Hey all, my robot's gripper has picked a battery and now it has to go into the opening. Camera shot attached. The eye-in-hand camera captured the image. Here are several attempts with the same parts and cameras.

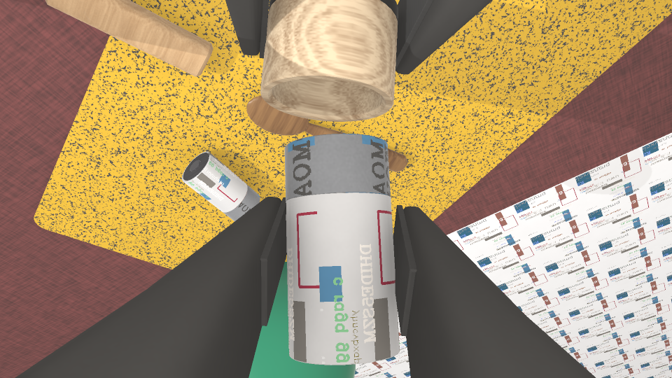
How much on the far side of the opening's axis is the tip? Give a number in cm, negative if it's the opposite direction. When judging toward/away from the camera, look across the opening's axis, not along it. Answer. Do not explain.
-0.1

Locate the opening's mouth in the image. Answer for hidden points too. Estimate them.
(327, 101)

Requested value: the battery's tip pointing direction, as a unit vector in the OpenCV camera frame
[-0.04, -0.99, 0.16]

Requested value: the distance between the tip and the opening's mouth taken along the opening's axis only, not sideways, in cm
1.2

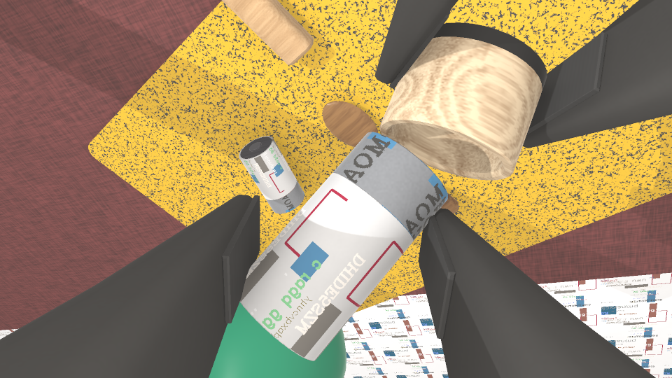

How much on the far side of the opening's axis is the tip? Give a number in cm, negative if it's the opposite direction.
0.1

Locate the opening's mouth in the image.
(443, 152)

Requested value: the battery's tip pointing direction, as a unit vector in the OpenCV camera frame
[0.65, -0.75, 0.13]

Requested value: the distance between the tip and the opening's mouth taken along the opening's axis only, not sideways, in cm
0.6

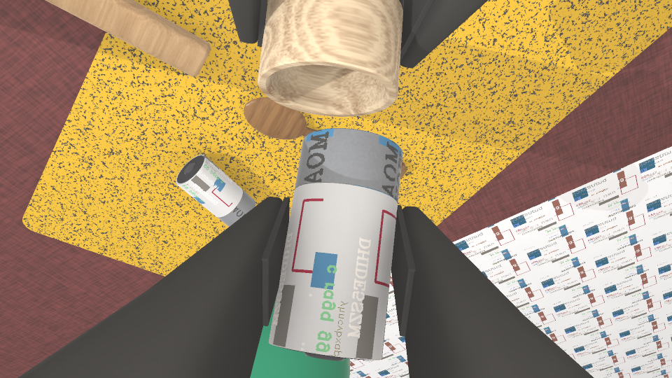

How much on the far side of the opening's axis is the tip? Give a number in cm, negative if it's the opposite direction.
0.8

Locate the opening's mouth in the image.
(327, 93)

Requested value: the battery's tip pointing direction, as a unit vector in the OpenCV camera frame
[0.14, -0.95, 0.29]

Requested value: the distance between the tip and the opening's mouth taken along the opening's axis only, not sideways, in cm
1.1

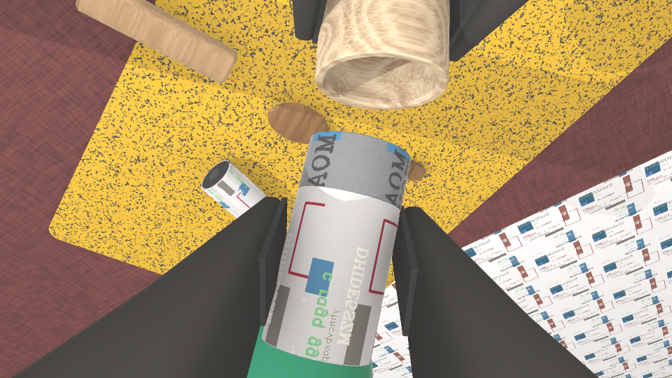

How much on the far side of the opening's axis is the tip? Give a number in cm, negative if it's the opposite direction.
0.1

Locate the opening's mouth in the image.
(380, 85)

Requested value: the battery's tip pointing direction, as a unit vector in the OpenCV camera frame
[0.22, -0.96, 0.19]

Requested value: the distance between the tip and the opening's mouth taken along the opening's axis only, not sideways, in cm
1.7

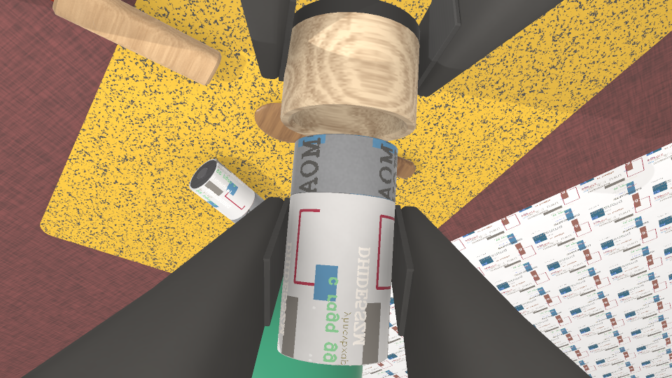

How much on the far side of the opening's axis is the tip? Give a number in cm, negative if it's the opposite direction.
0.0

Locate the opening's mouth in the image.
(347, 126)

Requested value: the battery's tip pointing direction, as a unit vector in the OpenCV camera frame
[0.07, -0.99, 0.16]

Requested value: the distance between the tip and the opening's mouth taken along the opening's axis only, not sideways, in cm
0.5

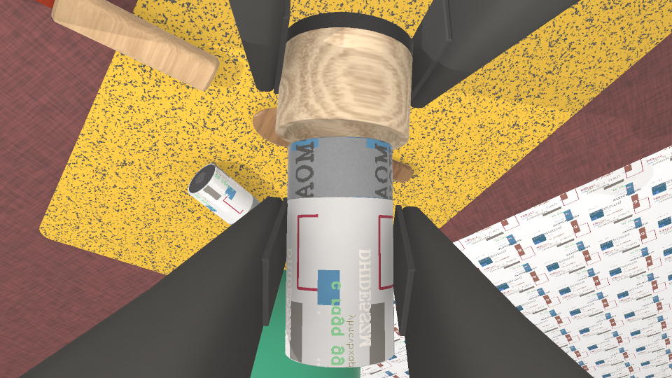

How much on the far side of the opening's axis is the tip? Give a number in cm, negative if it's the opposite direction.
-0.3

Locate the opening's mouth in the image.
(341, 138)

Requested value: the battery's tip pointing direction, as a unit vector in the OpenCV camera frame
[0.00, -0.99, 0.10]

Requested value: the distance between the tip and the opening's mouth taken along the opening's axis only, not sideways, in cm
0.3

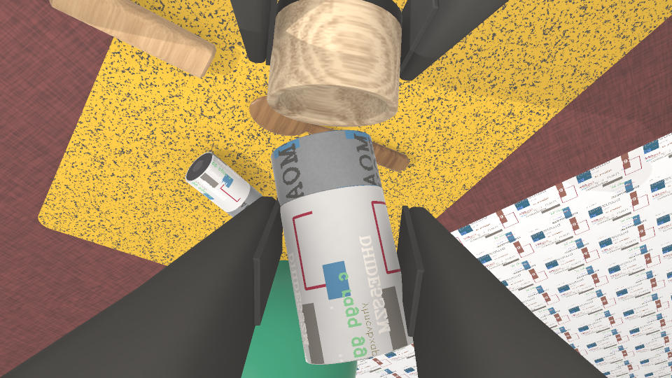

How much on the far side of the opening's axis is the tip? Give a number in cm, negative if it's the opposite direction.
-0.2

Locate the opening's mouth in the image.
(332, 108)

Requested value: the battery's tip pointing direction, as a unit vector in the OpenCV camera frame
[-0.19, -0.96, 0.21]

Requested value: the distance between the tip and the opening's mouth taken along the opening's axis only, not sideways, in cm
1.1

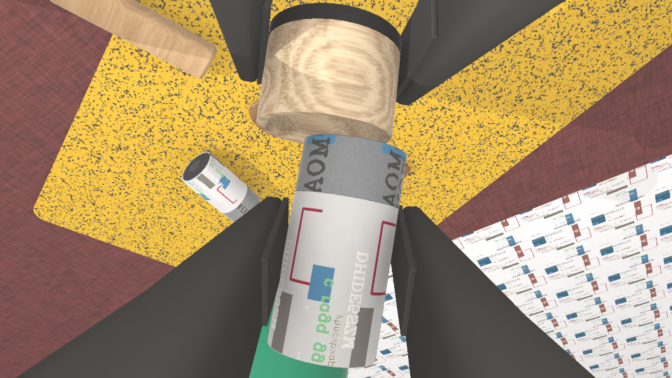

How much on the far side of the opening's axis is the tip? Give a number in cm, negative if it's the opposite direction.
0.0

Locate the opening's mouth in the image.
(324, 132)

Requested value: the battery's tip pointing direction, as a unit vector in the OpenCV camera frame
[0.17, -0.98, 0.12]

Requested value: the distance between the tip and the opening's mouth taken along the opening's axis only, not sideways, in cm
0.3
